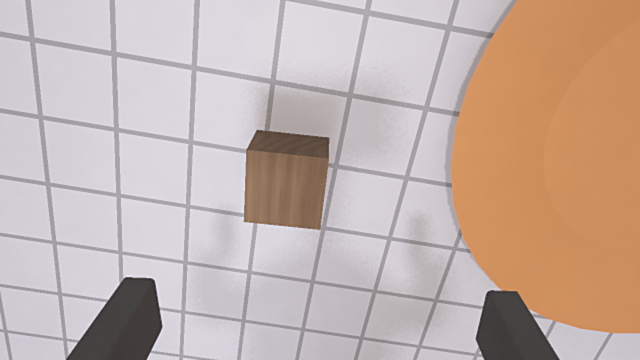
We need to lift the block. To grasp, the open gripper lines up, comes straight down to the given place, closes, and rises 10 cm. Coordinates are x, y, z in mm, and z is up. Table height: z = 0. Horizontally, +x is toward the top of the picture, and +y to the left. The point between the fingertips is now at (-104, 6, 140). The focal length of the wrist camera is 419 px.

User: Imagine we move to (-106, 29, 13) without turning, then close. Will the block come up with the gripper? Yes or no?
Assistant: Yes
